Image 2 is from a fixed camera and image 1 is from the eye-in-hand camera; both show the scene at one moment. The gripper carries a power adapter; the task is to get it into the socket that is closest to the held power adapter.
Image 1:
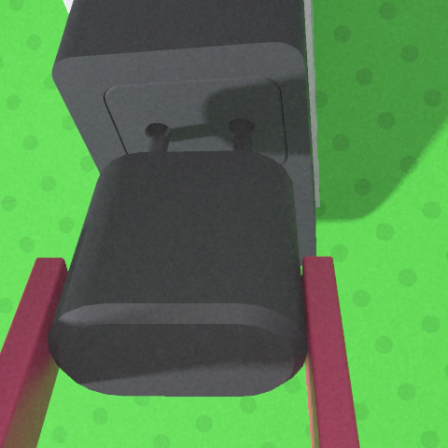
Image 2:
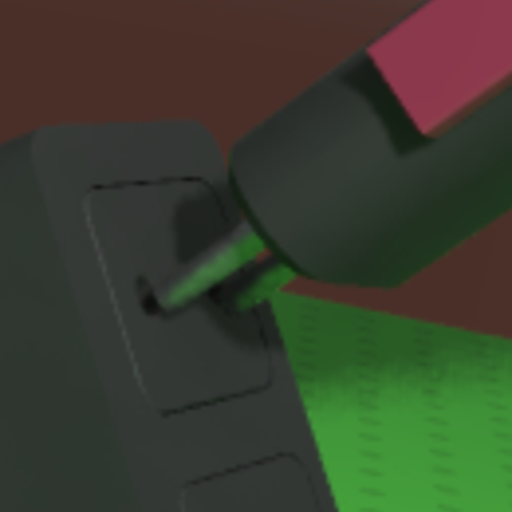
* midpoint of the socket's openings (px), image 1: (199, 130)
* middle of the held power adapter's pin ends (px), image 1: (201, 139)
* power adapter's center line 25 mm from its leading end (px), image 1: (193, 209)
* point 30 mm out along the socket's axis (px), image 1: (187, 243)
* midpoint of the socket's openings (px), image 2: (182, 290)
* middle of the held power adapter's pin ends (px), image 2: (194, 304)
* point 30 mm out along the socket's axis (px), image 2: (385, 221)
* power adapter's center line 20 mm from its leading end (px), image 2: (312, 219)
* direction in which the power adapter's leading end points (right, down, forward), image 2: [-0.68, 0.57, 0.46]
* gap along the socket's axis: 0.001 m
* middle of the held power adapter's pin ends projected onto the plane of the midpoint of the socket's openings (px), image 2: (188, 306)
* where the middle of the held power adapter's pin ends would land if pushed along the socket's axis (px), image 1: (201, 136)

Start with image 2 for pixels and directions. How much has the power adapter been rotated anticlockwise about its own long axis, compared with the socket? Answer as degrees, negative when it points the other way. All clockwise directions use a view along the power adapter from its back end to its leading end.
-5.5

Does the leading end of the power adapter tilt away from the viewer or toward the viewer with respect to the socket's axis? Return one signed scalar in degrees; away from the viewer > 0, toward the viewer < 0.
-5.1

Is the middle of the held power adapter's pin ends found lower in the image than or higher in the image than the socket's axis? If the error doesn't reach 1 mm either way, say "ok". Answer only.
lower

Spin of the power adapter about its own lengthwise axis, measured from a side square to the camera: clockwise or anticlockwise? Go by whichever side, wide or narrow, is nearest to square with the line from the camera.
clockwise

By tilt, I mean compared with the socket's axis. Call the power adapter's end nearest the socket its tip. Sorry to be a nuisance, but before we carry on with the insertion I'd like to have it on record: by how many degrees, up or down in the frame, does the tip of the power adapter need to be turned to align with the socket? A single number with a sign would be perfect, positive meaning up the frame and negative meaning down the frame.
+15.6°
